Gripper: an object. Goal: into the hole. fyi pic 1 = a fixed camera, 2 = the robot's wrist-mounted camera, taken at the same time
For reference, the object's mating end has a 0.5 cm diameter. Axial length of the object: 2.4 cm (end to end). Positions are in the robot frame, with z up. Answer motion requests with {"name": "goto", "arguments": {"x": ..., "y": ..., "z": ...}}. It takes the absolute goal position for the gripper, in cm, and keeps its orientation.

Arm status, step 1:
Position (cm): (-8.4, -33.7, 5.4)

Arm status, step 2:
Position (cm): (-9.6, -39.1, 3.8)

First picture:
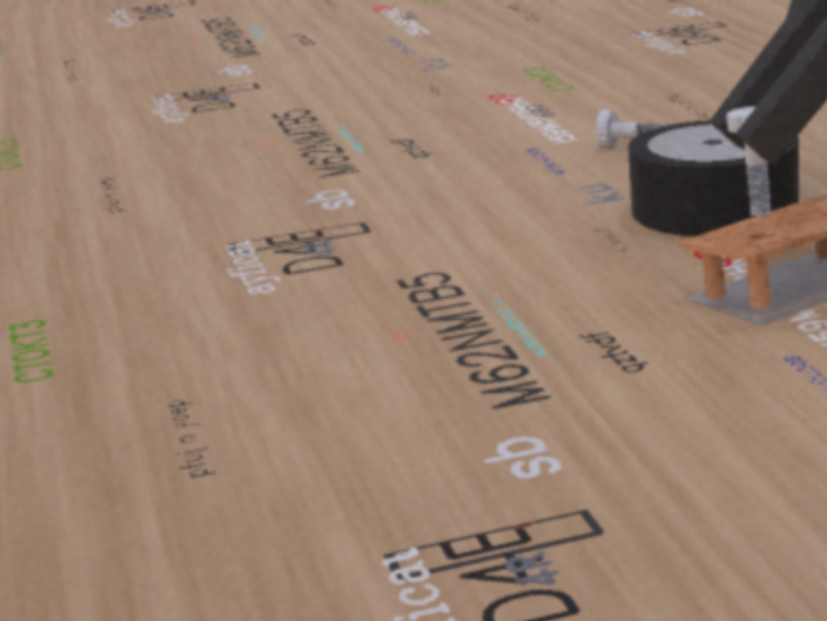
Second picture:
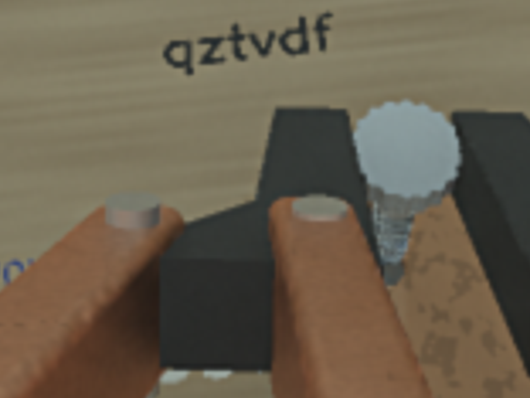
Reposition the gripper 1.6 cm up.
{"name": "goto", "arguments": {"x": -9.6, "y": -39.1, "z": 5.4}}
